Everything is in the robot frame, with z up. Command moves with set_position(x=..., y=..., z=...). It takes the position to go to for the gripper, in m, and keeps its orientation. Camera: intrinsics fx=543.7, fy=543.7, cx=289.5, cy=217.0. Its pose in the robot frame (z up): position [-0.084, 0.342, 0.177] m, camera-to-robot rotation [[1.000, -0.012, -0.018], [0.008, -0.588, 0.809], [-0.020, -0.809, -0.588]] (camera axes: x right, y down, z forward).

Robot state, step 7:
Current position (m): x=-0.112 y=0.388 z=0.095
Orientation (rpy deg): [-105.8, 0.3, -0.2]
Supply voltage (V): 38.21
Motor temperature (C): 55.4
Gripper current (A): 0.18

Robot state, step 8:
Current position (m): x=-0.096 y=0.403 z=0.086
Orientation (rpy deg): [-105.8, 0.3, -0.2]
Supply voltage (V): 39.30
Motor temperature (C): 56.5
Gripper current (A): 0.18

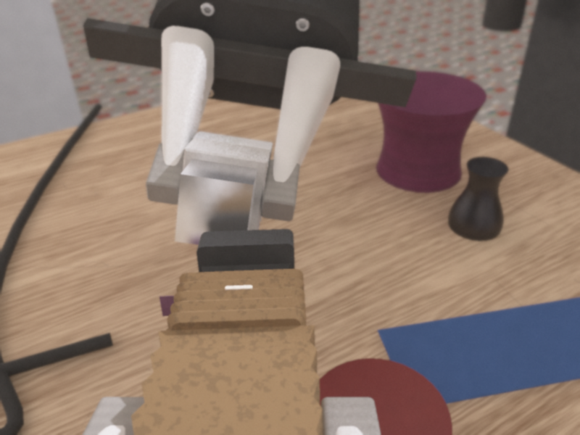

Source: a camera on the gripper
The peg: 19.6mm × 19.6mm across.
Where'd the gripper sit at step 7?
x=-0.112 y=0.388 z=0.095
